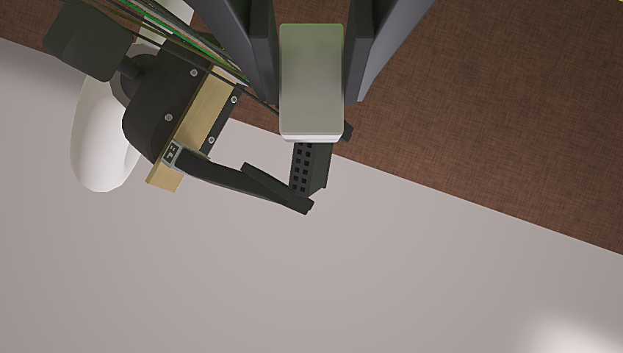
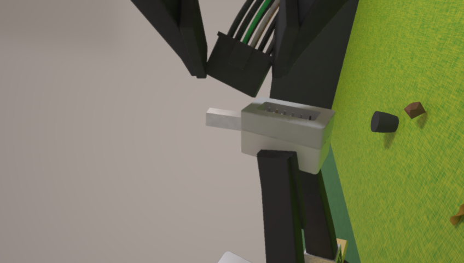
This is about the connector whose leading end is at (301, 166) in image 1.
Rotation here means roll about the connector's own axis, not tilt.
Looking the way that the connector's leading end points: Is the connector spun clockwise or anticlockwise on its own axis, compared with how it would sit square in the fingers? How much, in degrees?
Clockwise, 12 deg

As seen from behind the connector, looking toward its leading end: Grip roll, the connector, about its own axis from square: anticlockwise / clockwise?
Clockwise

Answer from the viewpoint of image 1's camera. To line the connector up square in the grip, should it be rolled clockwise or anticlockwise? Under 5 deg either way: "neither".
Clockwise

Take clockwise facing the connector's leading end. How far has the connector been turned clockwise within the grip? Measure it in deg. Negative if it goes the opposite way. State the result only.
-12
